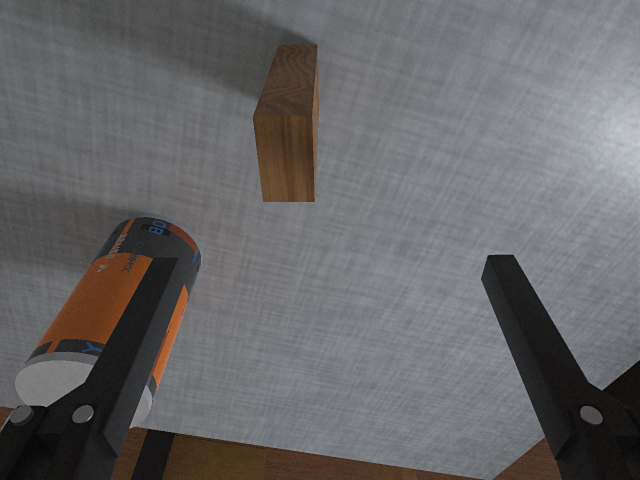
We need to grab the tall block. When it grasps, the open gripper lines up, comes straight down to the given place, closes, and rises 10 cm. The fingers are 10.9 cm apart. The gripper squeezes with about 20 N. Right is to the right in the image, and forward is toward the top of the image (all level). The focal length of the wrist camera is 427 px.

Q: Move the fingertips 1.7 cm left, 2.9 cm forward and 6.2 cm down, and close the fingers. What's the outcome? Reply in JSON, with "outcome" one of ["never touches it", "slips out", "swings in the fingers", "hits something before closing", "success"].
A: {"outcome": "success"}
